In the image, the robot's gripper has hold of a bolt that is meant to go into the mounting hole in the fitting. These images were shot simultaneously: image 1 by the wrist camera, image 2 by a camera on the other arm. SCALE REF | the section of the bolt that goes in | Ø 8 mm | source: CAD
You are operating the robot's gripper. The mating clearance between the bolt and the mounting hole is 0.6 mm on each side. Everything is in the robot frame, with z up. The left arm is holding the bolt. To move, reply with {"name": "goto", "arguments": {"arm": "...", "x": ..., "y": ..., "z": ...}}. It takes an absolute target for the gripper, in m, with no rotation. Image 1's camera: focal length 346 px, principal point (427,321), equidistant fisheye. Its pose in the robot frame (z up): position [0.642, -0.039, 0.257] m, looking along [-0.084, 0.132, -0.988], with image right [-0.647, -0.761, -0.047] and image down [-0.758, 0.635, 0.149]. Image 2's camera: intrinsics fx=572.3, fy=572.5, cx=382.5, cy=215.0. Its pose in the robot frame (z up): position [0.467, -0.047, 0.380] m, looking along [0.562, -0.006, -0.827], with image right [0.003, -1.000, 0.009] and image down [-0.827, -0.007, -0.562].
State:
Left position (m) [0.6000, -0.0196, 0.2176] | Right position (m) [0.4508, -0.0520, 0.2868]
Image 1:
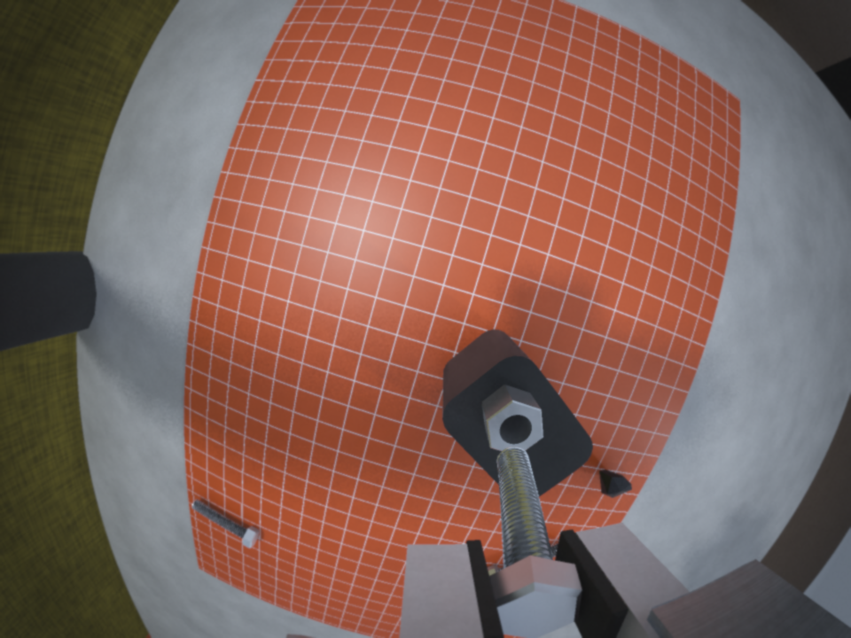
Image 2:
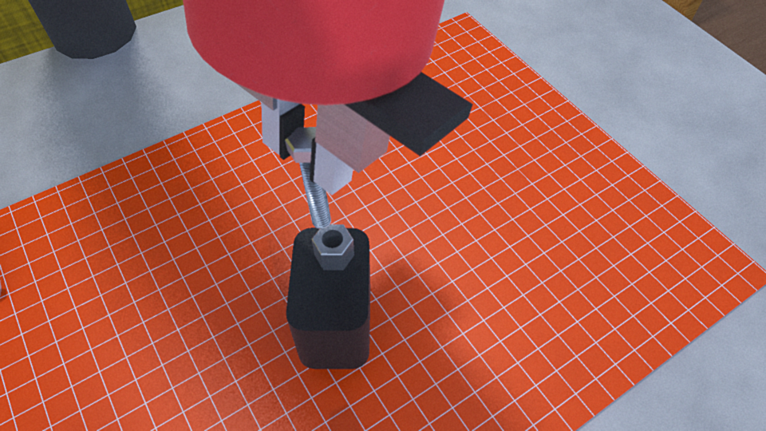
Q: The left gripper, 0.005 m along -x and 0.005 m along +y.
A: {"name": "goto", "arguments": {"arm": "left", "x": 0.5950, "y": -0.0146, "z": 0.2176}}

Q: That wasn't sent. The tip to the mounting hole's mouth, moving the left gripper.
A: {"name": "goto", "arguments": {"arm": "left", "x": 0.5996, "y": -0.0232, "z": 0.2050}}
